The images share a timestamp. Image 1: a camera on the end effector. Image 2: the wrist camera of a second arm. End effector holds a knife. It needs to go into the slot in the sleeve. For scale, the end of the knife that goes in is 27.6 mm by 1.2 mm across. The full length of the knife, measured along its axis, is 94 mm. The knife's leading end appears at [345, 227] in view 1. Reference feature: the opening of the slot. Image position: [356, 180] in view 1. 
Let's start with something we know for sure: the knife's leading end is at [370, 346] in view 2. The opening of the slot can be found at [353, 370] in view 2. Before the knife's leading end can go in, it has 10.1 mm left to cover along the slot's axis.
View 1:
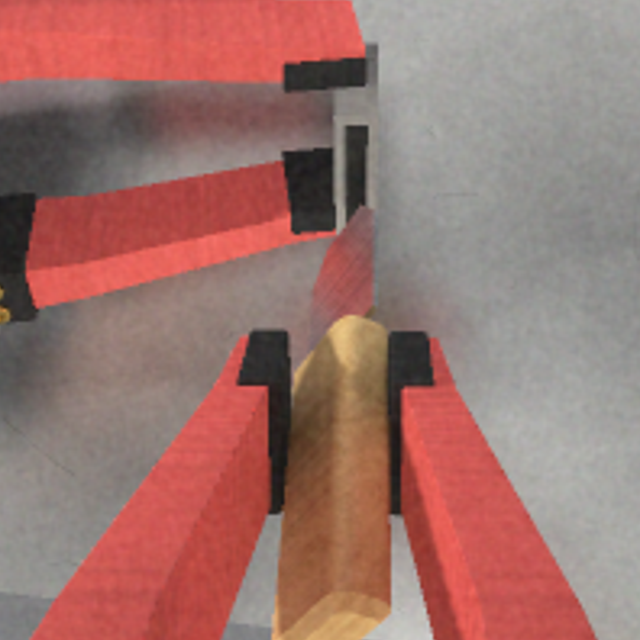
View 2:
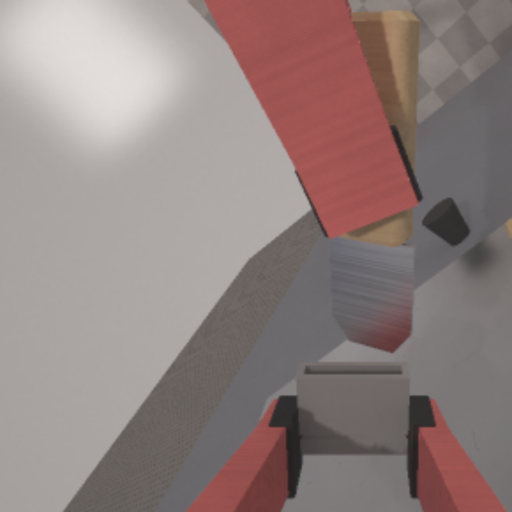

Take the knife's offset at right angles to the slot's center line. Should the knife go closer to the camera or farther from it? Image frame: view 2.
Farther
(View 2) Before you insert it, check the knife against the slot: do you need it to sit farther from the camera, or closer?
Farther
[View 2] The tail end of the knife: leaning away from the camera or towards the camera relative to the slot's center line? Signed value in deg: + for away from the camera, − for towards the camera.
0
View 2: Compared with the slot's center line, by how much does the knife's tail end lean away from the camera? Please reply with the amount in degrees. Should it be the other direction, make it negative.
0
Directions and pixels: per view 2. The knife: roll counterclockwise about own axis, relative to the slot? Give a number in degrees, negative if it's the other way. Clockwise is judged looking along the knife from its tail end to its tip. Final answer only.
-29
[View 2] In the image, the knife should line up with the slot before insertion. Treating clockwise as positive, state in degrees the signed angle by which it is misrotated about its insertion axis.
+29°
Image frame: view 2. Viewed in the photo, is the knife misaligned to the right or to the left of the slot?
Right
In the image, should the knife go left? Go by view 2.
Yes
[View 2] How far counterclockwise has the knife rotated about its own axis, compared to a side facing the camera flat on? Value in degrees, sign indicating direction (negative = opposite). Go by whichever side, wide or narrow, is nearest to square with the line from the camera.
-29
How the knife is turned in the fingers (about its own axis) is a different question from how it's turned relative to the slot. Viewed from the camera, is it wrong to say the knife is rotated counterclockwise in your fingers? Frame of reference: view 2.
Yes
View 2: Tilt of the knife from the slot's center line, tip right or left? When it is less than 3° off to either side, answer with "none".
none
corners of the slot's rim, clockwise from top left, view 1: [344, 124], [367, 125], [367, 230], [345, 230]
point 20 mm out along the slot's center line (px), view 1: [354, 239]
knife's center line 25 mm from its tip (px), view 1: [342, 309]
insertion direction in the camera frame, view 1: [0.01, -0.62, 0.79]
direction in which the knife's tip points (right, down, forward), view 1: [0.01, -0.62, 0.79]
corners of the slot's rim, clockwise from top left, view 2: [305, 365], [401, 365], [402, 374], [303, 374]
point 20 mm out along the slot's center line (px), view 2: [352, 315]
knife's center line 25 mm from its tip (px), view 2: [371, 272]
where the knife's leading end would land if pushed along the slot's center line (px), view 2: [370, 373]
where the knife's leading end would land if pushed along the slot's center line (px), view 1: [346, 198]
